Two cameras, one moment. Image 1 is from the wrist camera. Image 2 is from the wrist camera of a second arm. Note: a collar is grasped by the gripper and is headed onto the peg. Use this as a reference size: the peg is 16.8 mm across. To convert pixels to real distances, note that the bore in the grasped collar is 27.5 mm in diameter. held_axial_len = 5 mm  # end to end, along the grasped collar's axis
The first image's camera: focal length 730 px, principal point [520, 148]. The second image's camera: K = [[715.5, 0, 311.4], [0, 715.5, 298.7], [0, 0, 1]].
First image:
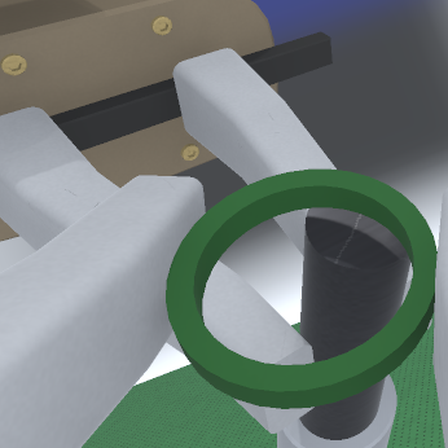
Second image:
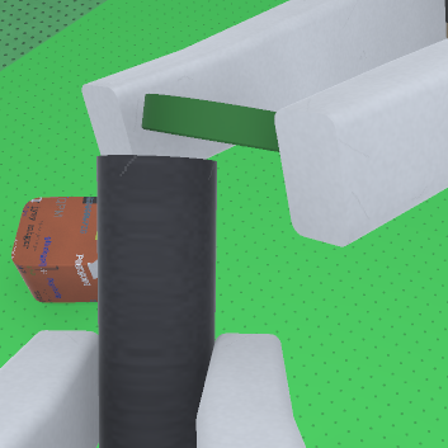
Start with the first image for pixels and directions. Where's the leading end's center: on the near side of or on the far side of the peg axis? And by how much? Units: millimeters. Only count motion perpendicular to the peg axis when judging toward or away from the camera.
near side, 14 mm
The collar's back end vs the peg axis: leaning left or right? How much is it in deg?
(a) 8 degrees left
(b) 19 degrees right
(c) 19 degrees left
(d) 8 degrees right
a
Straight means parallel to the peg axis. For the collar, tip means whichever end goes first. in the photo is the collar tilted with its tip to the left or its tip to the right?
right
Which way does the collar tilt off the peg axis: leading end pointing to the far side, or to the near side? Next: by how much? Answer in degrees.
far side, 2 degrees
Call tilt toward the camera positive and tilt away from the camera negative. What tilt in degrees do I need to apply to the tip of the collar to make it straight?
+2°
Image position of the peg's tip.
[362, 223]
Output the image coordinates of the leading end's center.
[311, 287]
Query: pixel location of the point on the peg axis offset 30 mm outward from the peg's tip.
[383, 71]
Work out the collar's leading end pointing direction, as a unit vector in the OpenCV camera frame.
[-0.09, 0.69, 0.72]
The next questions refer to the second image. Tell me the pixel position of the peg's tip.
[157, 159]
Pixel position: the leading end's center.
[255, 147]
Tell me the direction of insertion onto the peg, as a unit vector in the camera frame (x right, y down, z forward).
[-0.03, 0.99, 0.13]
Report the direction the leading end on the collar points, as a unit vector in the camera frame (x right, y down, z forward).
[-0.16, 0.97, 0.19]
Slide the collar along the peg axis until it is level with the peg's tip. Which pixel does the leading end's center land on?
[255, 165]
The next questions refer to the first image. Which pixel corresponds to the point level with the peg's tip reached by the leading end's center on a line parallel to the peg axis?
[310, 298]
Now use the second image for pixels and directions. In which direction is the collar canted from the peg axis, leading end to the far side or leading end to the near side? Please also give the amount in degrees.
far side, 5 degrees
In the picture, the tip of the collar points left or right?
left
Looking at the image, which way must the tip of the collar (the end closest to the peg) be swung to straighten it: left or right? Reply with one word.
right
